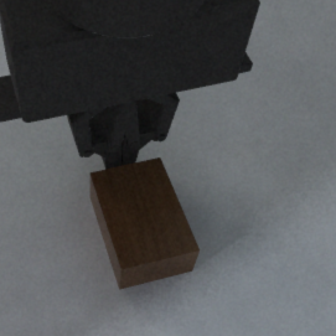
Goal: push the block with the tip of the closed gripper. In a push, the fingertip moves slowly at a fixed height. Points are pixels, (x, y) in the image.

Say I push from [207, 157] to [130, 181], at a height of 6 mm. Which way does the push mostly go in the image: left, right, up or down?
left

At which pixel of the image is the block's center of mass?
[140, 221]

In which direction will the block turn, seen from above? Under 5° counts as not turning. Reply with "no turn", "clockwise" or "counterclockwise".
counterclockwise
